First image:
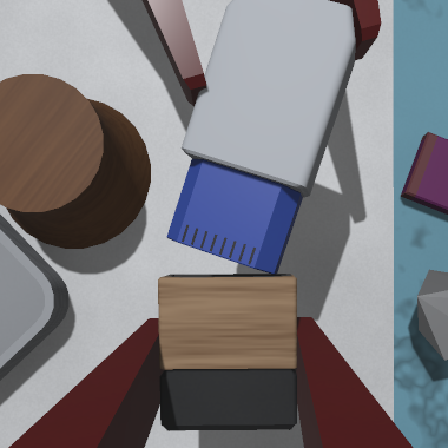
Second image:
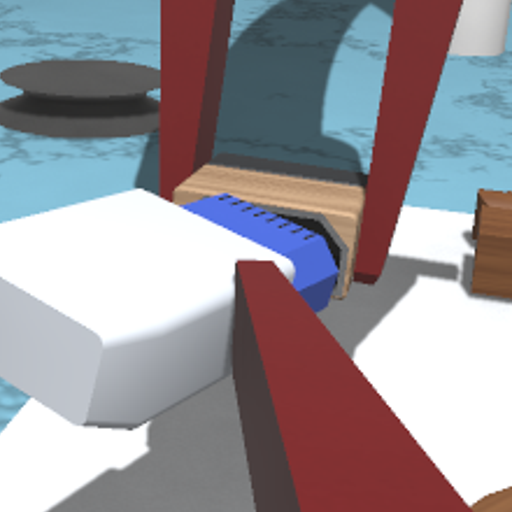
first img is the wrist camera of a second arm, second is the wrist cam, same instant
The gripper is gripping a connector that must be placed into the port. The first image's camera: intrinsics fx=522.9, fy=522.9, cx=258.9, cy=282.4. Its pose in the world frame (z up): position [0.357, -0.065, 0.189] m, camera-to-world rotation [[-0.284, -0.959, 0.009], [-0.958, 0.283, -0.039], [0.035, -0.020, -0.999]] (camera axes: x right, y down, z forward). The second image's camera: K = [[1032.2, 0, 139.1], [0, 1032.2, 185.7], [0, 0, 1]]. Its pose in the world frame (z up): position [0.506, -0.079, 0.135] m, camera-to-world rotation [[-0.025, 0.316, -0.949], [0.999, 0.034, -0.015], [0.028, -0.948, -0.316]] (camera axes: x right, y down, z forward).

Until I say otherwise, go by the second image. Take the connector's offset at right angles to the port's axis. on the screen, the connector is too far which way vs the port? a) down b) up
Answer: b

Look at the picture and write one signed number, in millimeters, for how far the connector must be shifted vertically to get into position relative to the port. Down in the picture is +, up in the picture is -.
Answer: +1.3 mm

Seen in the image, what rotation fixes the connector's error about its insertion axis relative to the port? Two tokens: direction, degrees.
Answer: anticlockwise 10

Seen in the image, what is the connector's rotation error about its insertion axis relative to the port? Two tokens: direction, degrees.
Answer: clockwise 10

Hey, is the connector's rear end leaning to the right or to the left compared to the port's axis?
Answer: Left

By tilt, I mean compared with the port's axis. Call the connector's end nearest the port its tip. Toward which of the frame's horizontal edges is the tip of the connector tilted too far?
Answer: Toward the bottom edge

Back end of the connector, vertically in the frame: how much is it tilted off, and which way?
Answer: 2°, up
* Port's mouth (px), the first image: (228,275)
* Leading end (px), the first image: (220,256)
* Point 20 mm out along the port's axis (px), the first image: (227,179)
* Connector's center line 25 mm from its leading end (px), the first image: (258,139)
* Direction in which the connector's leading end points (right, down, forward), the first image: [-0.32, 0.95, 0.07]
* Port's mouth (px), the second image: (258,243)
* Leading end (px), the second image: (265,243)
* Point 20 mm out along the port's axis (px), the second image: (229,283)
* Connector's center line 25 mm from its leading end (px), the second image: (168,281)
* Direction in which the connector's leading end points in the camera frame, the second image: [0.59, -0.15, 0.80]
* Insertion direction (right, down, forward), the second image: [0.29, -0.21, 0.93]
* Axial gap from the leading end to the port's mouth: 4.1 mm
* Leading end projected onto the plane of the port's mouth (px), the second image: (270,236)
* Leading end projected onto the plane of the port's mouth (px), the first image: (220,275)
